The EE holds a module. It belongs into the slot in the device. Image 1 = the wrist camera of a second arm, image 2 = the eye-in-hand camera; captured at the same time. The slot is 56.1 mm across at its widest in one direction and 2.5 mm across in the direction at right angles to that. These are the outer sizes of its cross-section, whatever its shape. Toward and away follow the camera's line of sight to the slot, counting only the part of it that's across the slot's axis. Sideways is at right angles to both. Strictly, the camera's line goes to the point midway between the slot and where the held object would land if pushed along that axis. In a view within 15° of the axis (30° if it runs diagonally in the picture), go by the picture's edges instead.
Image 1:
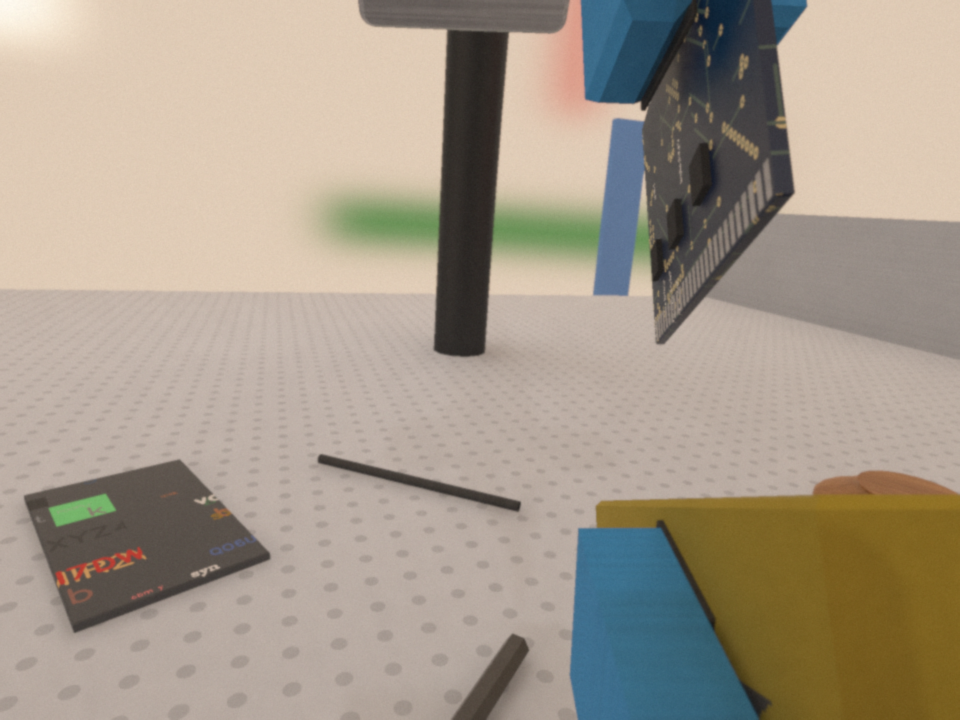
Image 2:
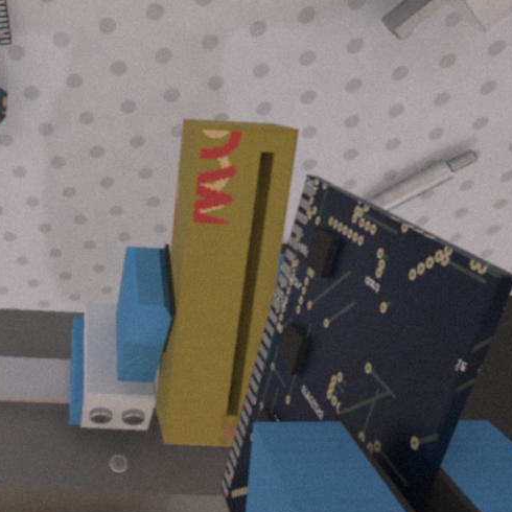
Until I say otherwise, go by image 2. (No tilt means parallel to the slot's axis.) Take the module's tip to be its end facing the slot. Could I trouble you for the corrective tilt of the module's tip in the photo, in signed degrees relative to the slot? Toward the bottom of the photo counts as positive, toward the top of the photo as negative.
+2°
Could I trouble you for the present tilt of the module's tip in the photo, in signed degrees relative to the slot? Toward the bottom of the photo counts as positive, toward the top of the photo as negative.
-2°
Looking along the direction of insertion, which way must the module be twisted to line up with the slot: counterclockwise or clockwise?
counterclockwise
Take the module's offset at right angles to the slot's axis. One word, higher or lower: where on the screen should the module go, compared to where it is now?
lower
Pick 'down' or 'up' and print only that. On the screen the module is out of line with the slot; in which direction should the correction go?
down
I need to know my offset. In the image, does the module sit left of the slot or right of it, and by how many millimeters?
Left of it, 5 mm
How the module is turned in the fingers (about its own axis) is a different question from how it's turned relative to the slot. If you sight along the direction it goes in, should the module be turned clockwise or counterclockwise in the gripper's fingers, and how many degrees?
Counterclockwise, 10 degrees
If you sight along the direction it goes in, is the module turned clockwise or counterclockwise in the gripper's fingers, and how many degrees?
Clockwise, 10 degrees
